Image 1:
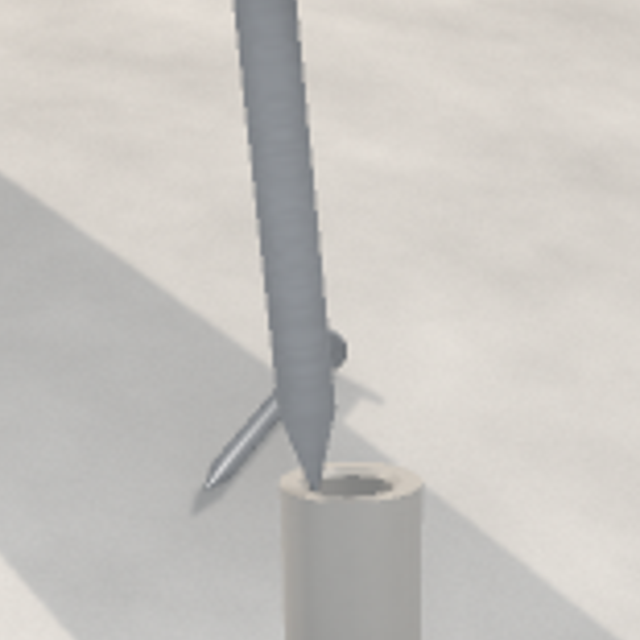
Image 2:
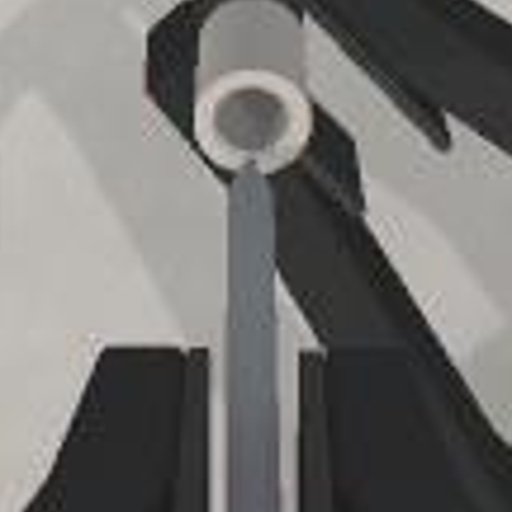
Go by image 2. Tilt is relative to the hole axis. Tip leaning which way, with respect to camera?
Toward the camera.
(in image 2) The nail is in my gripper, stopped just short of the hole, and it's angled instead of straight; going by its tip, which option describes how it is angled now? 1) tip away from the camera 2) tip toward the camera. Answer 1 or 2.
2
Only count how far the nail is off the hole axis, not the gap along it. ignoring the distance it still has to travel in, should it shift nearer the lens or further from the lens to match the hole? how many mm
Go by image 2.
nearer the lens, 4 mm
